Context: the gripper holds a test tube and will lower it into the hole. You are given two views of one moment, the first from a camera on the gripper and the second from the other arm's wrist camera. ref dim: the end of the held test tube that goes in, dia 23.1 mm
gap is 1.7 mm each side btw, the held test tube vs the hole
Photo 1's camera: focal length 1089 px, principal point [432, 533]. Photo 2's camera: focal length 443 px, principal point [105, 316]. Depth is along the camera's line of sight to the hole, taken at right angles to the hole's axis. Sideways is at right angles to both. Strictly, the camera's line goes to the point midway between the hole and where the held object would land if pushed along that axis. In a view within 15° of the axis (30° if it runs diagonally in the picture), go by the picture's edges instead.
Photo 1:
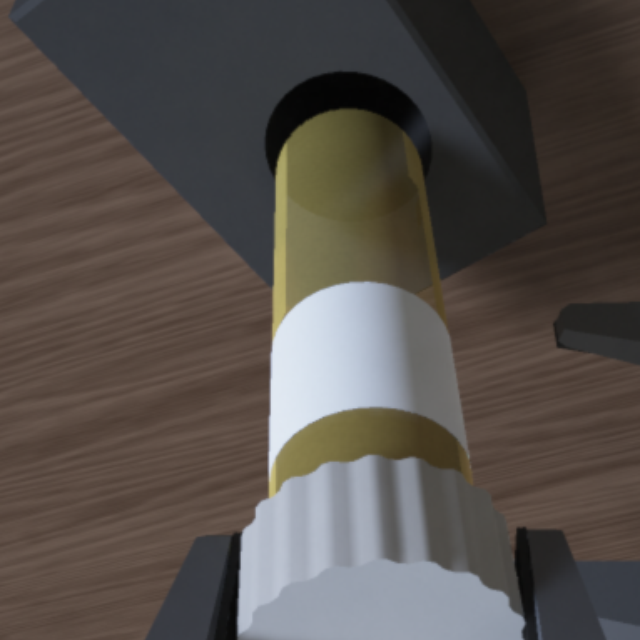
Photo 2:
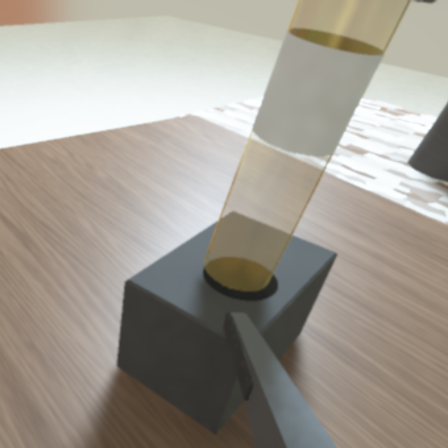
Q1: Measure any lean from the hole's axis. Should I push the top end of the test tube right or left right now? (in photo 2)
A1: Left

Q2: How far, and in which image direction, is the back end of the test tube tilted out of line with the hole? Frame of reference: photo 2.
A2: 5.6° to the right

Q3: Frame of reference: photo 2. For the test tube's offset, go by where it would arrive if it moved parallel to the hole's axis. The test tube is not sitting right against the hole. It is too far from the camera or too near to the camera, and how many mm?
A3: Too near to the camera, by 2 mm.

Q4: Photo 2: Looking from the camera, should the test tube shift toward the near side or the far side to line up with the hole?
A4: Far side

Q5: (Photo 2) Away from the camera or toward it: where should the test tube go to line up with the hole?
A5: Away from it

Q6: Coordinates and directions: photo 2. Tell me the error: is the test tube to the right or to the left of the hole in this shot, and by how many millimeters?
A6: To the left, 2 millimeters

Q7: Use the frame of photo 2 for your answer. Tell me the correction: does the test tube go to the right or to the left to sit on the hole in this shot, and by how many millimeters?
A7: To the right, 2 millimeters

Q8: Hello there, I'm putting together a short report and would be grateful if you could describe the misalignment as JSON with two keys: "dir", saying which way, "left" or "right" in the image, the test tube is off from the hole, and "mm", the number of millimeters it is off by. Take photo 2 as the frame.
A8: {"dir": "left", "mm": 2}
